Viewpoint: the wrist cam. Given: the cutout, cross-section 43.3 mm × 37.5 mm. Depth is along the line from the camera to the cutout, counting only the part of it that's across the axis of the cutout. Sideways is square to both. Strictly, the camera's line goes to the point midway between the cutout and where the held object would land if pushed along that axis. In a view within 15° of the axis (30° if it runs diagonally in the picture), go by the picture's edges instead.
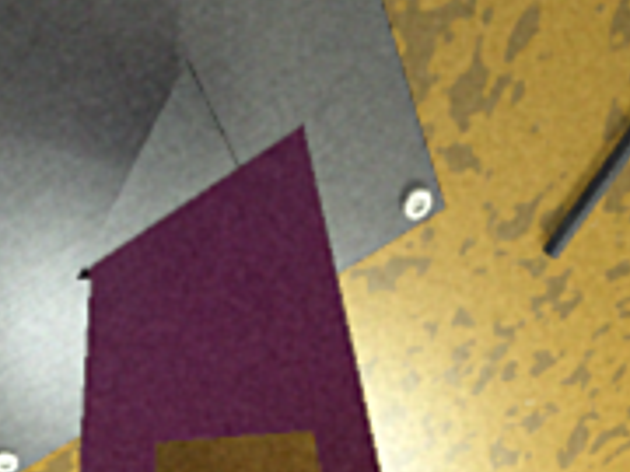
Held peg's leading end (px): (228, 254)
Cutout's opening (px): (184, 207)
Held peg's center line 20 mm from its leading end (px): (235, 322)
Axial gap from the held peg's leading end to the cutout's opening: 19.4 mm
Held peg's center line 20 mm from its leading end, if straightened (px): (260, 309)
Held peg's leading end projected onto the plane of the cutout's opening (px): (201, 208)
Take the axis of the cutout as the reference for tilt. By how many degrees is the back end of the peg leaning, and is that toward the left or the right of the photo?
13°, toward the left.
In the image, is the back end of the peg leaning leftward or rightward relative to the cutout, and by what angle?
Leftward, 13°
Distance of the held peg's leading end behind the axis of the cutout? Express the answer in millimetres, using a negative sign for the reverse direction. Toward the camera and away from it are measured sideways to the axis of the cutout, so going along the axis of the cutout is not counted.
2.1
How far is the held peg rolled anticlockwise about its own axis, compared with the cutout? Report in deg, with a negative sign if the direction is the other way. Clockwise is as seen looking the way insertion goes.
-24
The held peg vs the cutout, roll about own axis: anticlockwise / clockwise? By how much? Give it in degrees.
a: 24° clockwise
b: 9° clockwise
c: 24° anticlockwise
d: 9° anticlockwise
a
